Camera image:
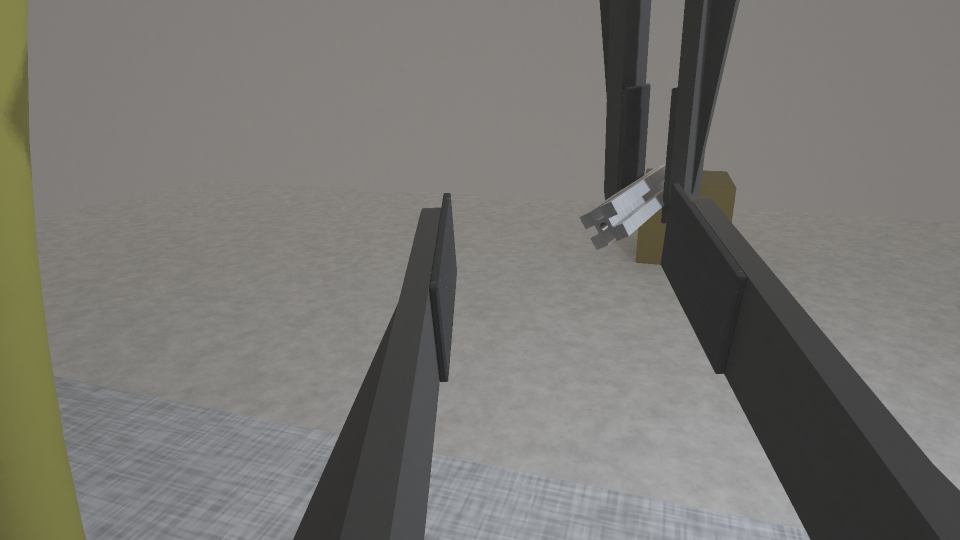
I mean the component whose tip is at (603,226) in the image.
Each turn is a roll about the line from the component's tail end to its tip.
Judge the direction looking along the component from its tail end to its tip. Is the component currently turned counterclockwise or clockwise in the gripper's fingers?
clockwise
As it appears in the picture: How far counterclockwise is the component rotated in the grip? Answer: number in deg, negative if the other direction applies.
31
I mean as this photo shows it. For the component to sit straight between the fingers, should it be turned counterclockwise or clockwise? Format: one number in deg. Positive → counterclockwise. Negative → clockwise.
-31
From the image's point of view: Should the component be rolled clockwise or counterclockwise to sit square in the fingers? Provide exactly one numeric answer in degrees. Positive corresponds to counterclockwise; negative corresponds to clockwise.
-31
